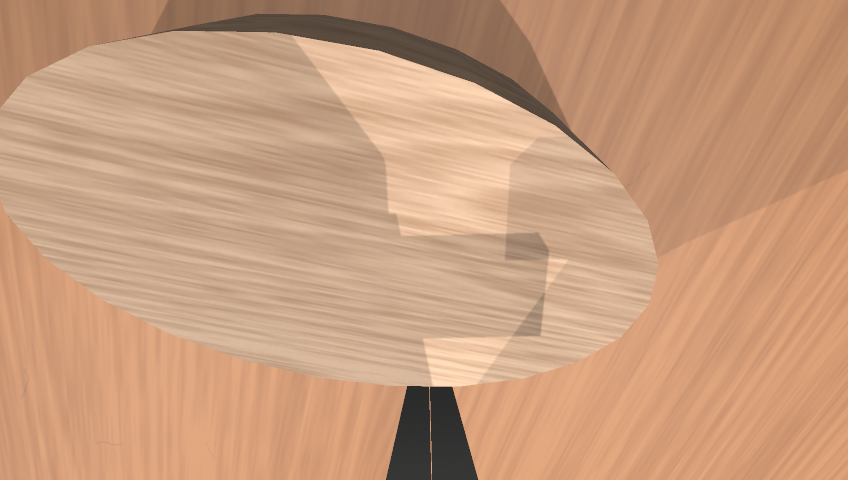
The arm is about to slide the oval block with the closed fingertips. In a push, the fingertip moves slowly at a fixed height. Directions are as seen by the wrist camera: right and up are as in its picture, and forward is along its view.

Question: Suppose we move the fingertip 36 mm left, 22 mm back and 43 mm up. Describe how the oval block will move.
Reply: It slides, and turns clockwise by about 20° (seen from above).
